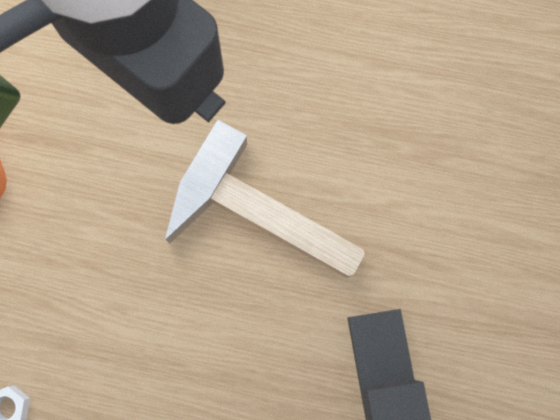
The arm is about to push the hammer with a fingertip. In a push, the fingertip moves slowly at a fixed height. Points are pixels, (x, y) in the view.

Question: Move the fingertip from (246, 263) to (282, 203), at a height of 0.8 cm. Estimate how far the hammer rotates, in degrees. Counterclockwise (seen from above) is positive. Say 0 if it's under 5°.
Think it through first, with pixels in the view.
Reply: In the view, it goes mostly up.
The center of mass is at (213, 179).
The push's line passes right of the center of mass.
Pushing up, right of the center of mass, turns it counterclockwise.
Answer: 24
